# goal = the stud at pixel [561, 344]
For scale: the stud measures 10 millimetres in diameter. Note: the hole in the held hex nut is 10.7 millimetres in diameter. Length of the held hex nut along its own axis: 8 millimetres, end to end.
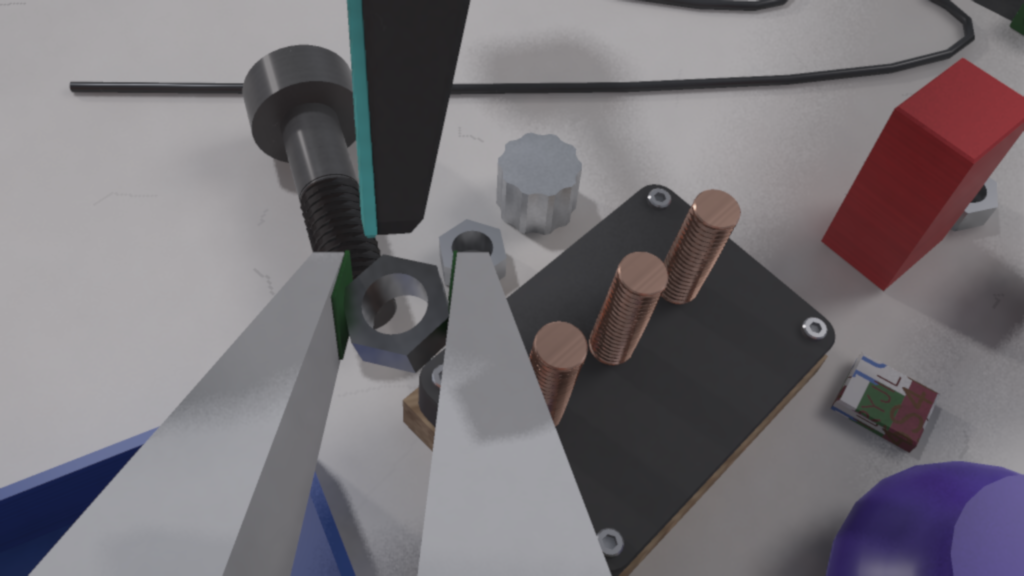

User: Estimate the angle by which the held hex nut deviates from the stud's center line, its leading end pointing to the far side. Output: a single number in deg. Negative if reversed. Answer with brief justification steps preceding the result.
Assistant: Leading end at [404, 324]
10 mm back along its center line: [392, 299]
If it were straight, that would be at [404, 295]
The difference has a component of 5.5 px to the near side
At about 5.58 px/mm, that's 5.5 / 5.58 = 1.0 mm
Its tail end leans asin(1.0 / 10) = 6° that way, so its leading end points to the far side
Answer: +6
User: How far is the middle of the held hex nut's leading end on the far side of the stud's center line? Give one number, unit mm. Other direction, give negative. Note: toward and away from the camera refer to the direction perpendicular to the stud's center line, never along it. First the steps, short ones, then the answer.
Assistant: Leading end at [404, 324], stud at [561, 344]
Gap along the axis ≈ 7.1 mm
Pushed straight on, it lands at [404, 342]
Its miss has a component of 24.2 px to the near side
Scale that way ≈ 5.09 px/mm
Offset = 24.2 / 5.09 = 4.8 mm
Answer: -4.8
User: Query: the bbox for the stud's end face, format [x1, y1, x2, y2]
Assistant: [534, 321, 587, 369]
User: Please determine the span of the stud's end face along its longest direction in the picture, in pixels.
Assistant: 54 px
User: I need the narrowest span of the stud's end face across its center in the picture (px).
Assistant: 47 px
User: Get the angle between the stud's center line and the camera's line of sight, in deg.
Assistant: 28°
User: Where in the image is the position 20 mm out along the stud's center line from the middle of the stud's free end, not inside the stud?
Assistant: [580, 289]
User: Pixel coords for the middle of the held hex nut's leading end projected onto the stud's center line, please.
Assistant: [567, 326]
